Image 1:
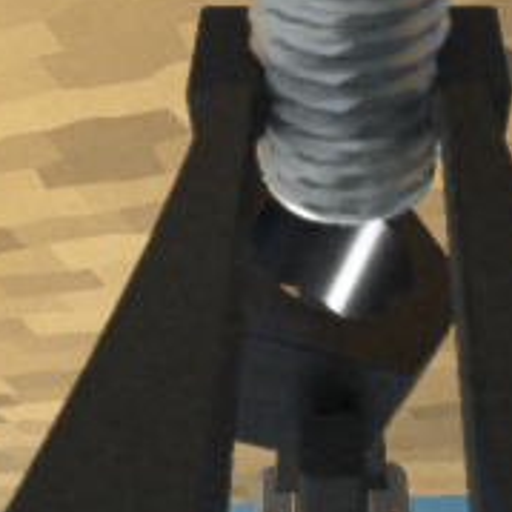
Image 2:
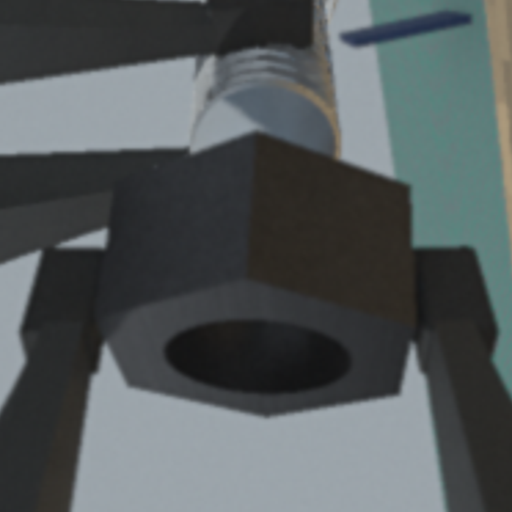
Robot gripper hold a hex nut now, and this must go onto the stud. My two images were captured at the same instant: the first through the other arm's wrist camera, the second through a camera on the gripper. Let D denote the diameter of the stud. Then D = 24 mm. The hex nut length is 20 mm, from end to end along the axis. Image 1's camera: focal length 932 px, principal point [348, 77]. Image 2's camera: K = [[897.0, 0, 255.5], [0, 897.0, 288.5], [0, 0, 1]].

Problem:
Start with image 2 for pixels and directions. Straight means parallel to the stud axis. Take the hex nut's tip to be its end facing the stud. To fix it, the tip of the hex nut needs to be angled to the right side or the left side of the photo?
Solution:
It needs to be angled to the left side.

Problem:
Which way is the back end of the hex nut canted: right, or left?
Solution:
It's canted left.

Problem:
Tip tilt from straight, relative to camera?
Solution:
21° toward the camera.

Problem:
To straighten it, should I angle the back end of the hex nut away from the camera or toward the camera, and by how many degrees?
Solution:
Toward the camera, 21 degrees

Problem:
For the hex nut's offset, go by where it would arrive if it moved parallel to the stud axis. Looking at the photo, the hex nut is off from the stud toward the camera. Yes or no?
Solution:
No
